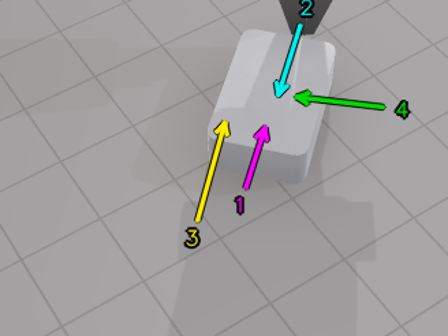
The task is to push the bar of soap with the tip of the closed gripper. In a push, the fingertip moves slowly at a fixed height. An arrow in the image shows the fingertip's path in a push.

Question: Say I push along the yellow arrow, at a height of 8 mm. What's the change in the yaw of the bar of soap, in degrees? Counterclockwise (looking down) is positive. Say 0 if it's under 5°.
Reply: -16
